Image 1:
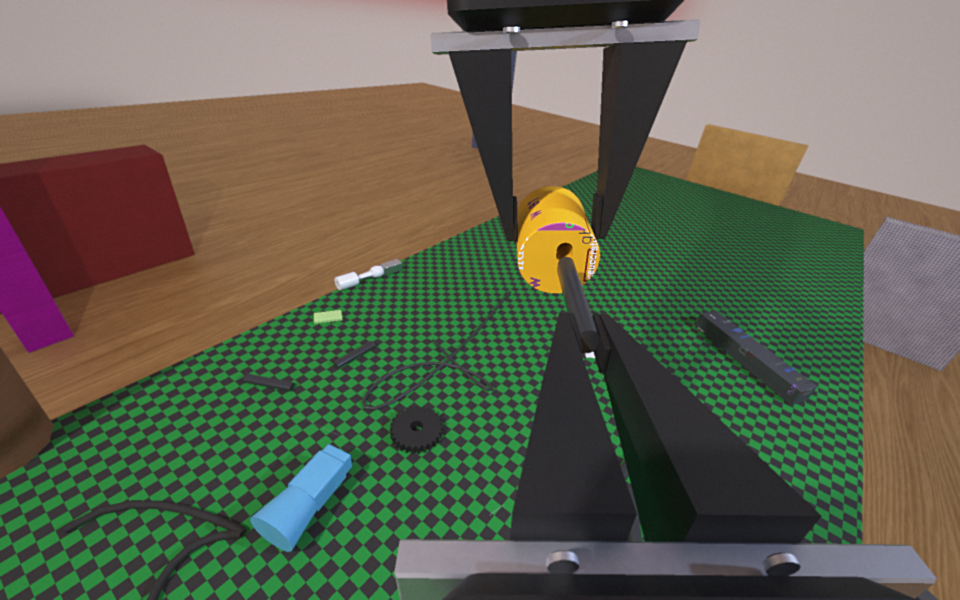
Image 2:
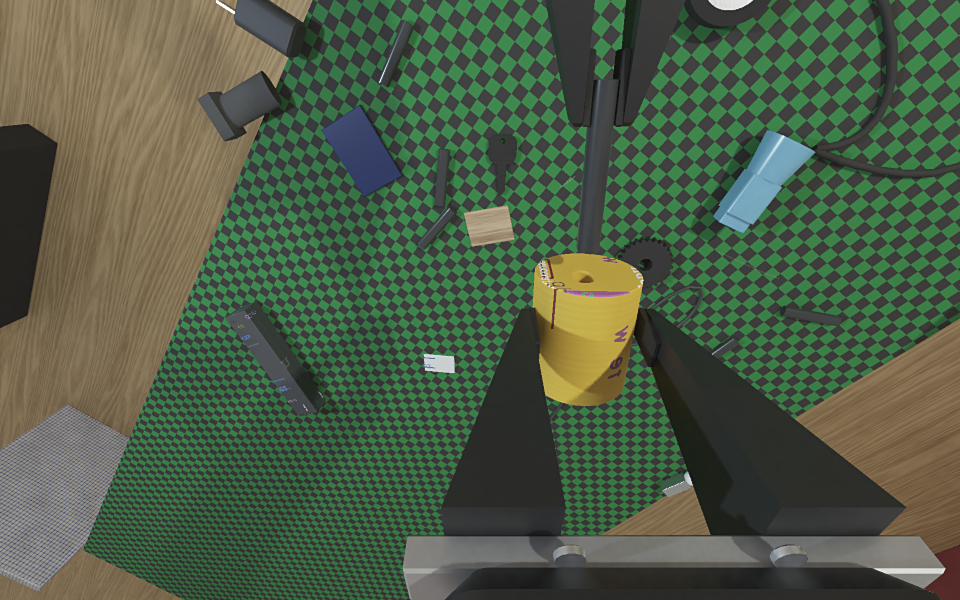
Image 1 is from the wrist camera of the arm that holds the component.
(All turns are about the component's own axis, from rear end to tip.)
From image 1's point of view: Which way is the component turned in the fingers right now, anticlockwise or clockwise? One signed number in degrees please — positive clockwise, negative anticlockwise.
0.0
